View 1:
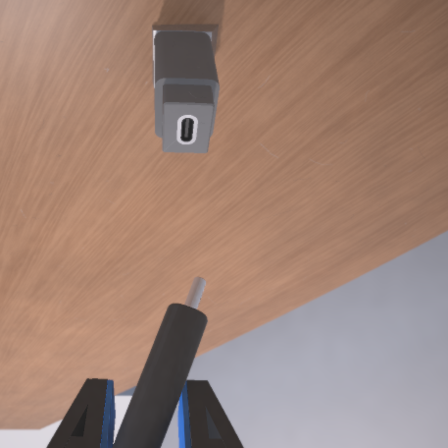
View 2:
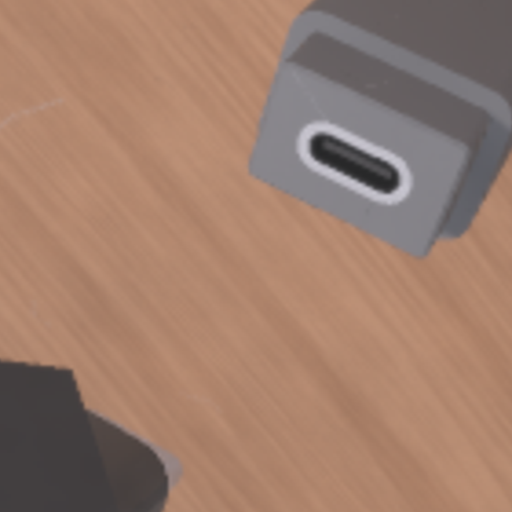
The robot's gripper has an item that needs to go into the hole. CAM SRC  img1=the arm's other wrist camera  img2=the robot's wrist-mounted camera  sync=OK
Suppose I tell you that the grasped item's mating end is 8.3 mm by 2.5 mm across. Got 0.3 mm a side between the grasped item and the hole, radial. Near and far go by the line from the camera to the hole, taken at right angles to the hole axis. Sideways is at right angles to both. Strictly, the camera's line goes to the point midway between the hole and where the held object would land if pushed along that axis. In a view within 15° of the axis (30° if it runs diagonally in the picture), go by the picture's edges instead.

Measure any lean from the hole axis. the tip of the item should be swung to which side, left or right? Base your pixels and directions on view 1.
left
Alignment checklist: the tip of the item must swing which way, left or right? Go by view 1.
left
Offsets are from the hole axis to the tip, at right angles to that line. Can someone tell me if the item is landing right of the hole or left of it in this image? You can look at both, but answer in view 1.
It's landing right of it.
